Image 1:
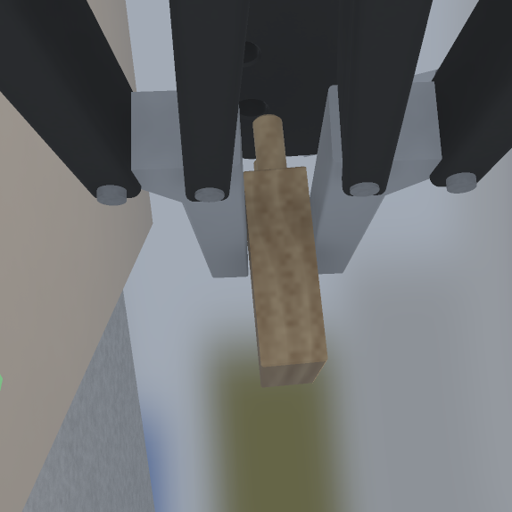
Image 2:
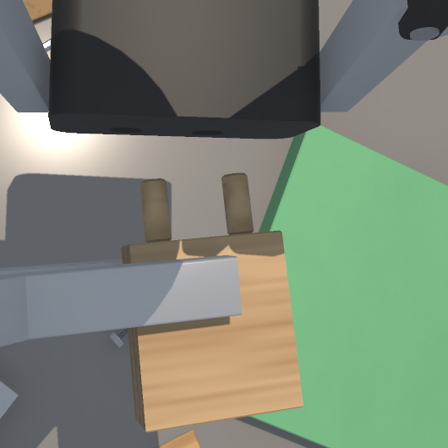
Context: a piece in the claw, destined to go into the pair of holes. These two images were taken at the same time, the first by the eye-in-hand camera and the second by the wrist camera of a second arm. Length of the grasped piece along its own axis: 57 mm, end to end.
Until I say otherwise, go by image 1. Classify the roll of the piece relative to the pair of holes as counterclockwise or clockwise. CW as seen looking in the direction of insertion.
Clockwise
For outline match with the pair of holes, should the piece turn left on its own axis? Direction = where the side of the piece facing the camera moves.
Yes
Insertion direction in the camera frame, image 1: [-0.03, -0.96, 0.29]
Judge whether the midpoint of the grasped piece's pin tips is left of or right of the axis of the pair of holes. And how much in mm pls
Right, 4.3 mm
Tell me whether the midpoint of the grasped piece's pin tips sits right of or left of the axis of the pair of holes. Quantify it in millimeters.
Right, 4.3 mm
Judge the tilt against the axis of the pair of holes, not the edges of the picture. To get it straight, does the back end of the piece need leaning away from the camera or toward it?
Toward the camera
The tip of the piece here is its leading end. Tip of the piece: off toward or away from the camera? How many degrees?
Toward, 6°
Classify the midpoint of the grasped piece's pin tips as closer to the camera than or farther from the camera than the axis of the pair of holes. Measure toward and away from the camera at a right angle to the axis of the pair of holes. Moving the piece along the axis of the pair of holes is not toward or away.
Farther
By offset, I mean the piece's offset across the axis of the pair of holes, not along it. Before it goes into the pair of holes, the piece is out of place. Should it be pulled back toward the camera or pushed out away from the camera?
Pulled back
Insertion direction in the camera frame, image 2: [0.01, -0.99, 0.13]
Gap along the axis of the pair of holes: 11.9 mm
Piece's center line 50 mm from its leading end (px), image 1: (287, 346)
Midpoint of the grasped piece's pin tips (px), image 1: (266, 141)
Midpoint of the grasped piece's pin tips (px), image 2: (194, 177)
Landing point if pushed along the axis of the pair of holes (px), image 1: (265, 98)
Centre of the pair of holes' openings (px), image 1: (246, 83)
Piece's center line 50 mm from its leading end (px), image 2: (215, 385)
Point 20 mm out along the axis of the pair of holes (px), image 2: (166, 209)
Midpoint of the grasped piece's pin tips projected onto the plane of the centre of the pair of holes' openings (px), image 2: (194, 130)
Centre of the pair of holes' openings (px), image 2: (167, 131)
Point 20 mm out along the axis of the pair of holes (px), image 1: (248, 159)
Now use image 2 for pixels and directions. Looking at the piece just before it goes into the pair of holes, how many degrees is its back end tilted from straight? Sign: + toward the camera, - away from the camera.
+2°
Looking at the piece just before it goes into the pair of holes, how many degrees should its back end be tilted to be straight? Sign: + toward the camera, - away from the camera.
-2°
